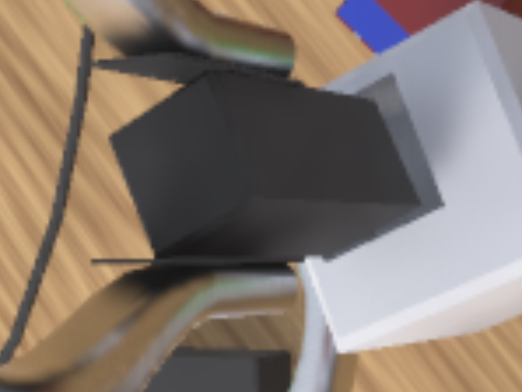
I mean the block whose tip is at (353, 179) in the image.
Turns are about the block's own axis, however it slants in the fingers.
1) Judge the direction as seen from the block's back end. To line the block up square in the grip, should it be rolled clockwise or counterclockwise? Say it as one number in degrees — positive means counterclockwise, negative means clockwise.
-25
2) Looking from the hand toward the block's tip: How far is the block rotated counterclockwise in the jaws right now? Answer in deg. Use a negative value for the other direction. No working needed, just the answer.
25
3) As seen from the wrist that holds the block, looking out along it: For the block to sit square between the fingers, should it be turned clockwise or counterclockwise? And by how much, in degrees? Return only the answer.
clockwise, 25 degrees
